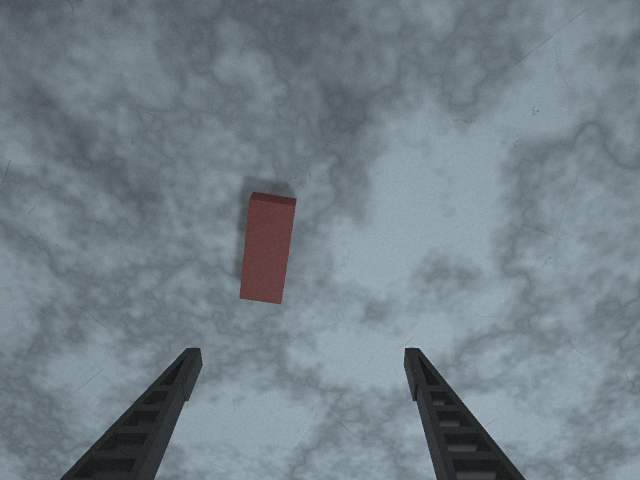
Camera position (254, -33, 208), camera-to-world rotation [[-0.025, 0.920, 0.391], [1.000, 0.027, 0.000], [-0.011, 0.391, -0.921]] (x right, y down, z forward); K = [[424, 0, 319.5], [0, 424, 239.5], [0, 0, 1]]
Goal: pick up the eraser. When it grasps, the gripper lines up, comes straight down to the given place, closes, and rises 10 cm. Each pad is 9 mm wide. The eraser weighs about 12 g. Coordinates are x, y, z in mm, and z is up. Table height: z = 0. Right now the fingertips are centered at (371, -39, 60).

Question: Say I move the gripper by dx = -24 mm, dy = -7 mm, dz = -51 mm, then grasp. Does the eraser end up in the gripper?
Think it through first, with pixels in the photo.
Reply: Open fingertips: (210, 255) and (377, 255)
Their height above the table: 9 mm
Way in: clear.
The fingers overlap it by 3 mm from their tips.
Width at the pads: 22 mm
Once gripped, the pads press on it head-on.
Weight: about 12 g
Center of mass: (267, 249), 2 mm horizontally from the middle of where it's gripped
The pads can hold that.
Answer: Yes

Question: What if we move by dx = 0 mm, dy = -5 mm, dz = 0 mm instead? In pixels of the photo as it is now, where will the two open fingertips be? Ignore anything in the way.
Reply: (190, 356) and (392, 356)
